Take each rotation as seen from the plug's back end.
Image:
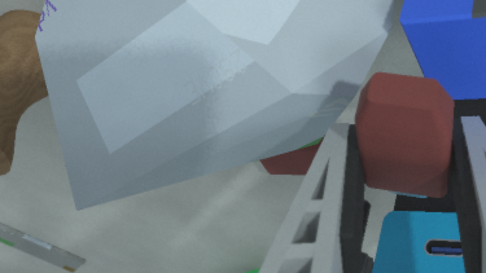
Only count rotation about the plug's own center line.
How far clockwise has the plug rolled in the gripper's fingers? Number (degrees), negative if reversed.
+12

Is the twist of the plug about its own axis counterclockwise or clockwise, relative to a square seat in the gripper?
clockwise
